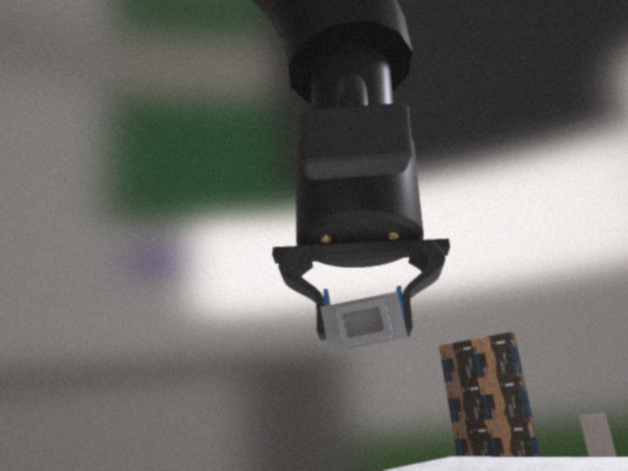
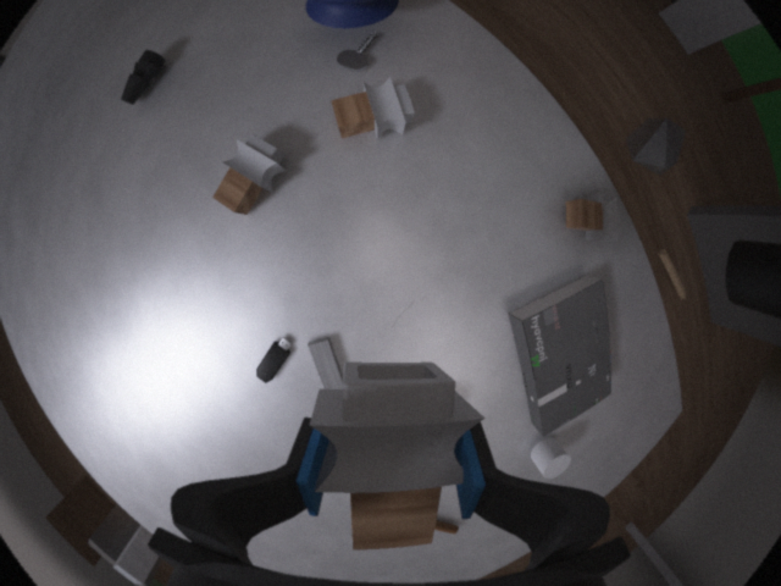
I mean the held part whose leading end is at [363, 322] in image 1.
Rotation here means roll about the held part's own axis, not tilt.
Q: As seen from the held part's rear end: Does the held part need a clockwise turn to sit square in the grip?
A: no
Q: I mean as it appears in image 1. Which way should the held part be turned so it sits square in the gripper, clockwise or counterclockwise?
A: clockwise
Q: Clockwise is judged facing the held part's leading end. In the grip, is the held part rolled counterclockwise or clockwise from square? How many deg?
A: 9° counterclockwise
